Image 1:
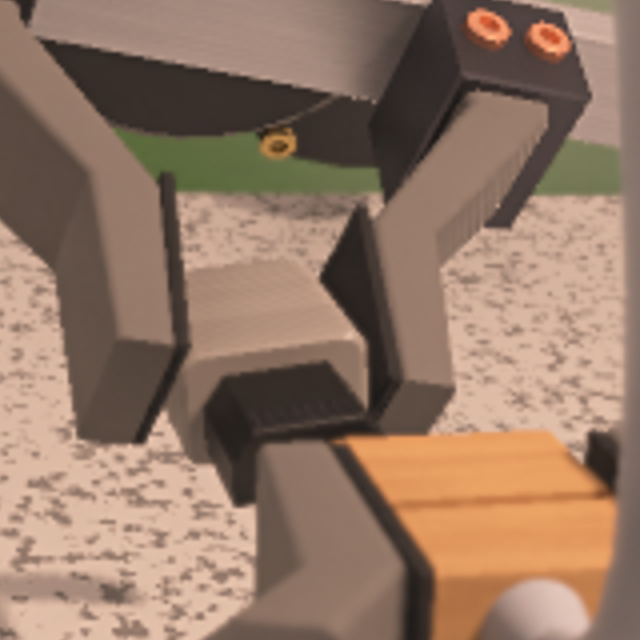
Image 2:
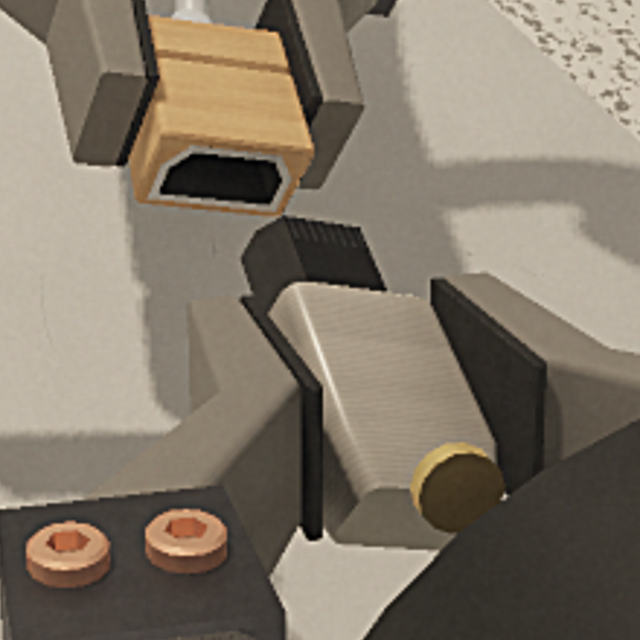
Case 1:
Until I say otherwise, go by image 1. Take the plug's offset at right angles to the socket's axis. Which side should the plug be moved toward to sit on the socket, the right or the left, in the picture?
right
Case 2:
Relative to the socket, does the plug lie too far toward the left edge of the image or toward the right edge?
It lies too far toward the left edge.
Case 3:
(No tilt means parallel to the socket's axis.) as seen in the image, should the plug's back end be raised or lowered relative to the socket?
it should be lowered.
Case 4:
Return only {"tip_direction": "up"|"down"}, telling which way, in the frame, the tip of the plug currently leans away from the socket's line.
{"tip_direction": "down"}
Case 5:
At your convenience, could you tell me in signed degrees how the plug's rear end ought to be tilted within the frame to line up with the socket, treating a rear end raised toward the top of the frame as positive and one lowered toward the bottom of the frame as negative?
-4.8°
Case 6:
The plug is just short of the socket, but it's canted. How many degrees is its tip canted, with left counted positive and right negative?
-2.2°
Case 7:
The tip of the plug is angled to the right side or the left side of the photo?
It is angled to the right side.
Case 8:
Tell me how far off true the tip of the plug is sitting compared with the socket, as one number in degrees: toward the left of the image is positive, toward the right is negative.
-2.2°
